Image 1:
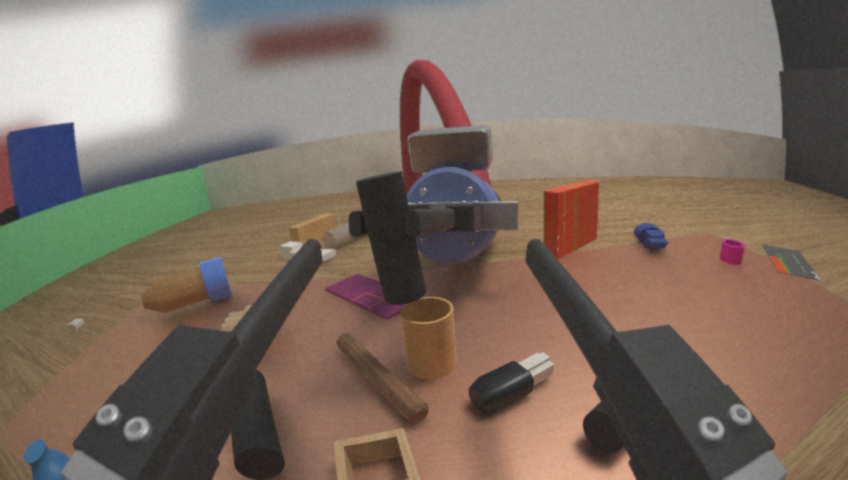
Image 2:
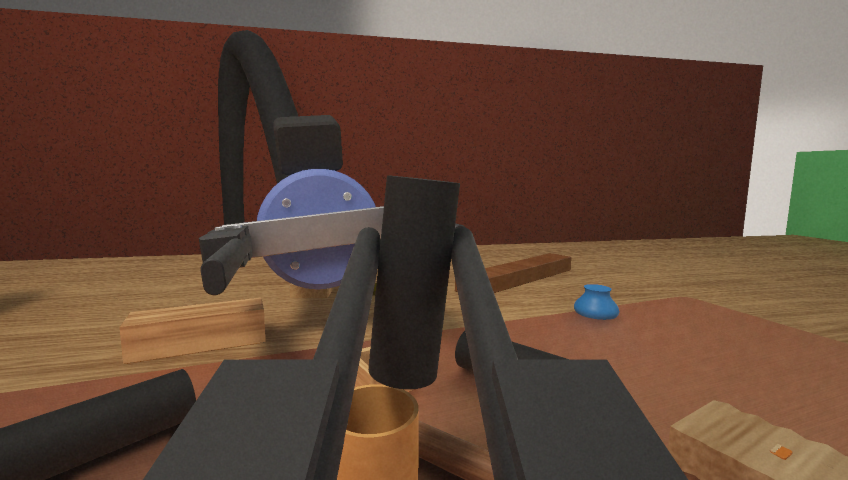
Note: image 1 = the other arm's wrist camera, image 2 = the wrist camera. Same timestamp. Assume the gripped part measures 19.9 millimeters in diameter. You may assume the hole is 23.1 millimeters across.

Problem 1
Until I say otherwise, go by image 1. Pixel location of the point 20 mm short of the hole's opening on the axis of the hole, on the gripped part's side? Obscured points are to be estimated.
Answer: (422, 271)
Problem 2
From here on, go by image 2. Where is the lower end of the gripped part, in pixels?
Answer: (402, 370)
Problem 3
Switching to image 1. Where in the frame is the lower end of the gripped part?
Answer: (405, 294)
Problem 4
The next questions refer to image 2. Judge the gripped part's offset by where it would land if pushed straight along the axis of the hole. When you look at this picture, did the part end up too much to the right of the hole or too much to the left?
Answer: right
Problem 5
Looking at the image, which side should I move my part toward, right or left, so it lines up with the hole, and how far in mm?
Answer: Left, 8.4 mm
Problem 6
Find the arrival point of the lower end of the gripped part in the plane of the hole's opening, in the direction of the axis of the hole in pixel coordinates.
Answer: (402, 400)
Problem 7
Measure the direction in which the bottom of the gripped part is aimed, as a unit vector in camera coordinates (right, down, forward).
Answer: [-0.11, 0.99, 0.14]
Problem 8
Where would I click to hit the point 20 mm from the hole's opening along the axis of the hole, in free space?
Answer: (372, 340)
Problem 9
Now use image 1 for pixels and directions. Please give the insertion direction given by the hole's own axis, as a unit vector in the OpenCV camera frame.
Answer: [0.09, 0.95, 0.30]
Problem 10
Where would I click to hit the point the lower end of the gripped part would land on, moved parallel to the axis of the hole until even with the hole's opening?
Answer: (407, 311)
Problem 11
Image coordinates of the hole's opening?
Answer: (426, 309)
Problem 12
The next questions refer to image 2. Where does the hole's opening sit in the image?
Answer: (373, 407)
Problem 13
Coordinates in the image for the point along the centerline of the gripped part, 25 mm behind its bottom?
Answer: (411, 287)
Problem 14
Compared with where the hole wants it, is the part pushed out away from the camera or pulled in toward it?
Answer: Pushed out
